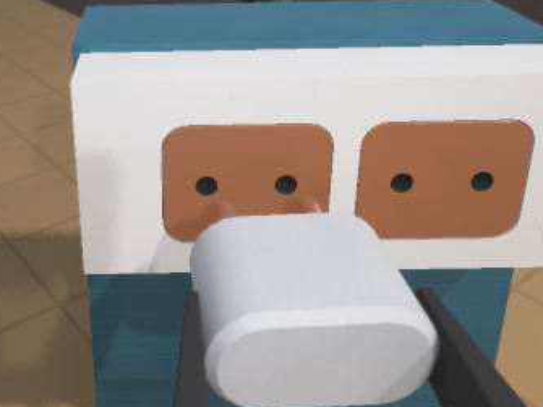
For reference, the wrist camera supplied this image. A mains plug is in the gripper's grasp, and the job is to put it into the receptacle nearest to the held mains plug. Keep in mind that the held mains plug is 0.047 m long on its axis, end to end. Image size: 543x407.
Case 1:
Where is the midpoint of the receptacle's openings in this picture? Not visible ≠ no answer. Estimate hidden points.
(246, 185)
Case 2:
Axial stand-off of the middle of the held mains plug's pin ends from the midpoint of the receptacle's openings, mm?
7.2 mm
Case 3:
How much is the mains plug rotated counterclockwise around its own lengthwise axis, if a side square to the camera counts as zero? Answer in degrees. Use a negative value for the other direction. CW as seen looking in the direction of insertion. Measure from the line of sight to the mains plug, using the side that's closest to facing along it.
-19
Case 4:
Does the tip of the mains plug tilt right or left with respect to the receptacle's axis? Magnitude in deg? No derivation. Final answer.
3° left
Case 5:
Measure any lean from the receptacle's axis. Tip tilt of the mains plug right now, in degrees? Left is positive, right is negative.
+3°
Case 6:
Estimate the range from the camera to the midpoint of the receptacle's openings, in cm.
15.8 cm
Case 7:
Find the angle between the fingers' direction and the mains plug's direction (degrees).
3
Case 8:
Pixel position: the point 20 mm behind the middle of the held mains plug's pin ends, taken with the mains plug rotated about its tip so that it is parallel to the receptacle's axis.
(281, 261)
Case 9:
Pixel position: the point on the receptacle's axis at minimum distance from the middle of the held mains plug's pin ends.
(250, 202)
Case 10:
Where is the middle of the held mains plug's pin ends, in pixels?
(265, 206)
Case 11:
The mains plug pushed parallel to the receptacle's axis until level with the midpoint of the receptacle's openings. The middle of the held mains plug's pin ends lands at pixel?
(261, 190)
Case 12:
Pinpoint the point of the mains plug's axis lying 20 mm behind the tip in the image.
(286, 261)
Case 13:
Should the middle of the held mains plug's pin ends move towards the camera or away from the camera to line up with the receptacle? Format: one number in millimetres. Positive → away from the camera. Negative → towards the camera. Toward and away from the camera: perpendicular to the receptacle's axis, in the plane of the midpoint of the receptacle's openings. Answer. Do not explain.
-2.1
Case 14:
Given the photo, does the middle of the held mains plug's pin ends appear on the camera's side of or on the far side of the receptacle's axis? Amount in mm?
2.1 mm to the far side
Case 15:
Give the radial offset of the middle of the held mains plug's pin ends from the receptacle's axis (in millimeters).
3.8
